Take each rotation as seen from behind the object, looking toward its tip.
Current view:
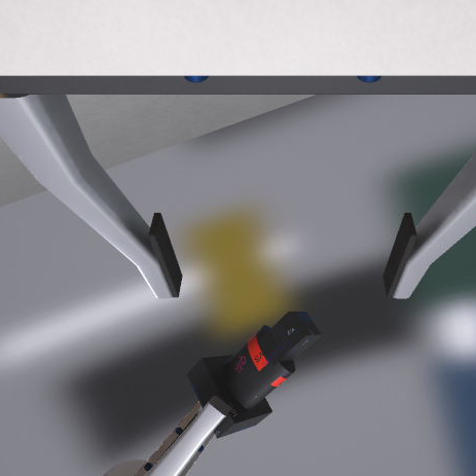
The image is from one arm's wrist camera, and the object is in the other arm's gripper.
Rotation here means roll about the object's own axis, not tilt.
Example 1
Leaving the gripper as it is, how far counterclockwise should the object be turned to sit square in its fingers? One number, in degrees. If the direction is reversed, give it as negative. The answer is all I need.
-28
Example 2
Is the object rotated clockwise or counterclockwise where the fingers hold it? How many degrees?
28° counterclockwise
